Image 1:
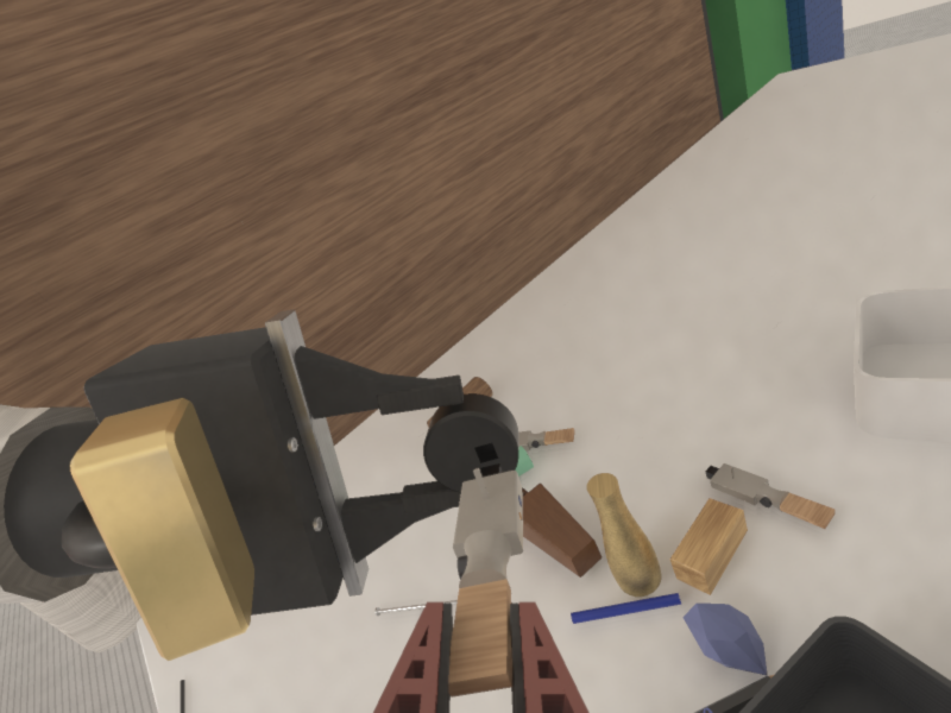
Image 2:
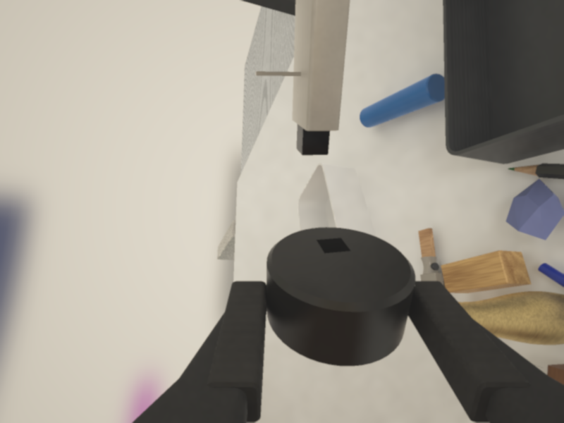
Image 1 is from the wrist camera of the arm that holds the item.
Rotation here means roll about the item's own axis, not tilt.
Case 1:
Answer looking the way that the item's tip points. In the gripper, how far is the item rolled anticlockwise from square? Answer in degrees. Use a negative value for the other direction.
18
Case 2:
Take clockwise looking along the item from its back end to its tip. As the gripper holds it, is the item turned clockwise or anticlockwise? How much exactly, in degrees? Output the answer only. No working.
Anticlockwise, 18 degrees
